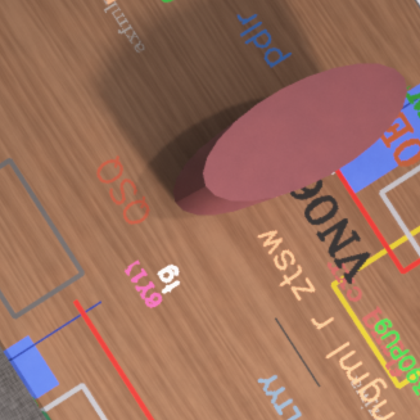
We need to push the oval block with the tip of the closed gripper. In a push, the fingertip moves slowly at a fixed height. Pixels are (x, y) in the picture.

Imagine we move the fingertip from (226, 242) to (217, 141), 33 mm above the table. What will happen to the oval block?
It slides, and turns clockwise by about 30° (seen from above).
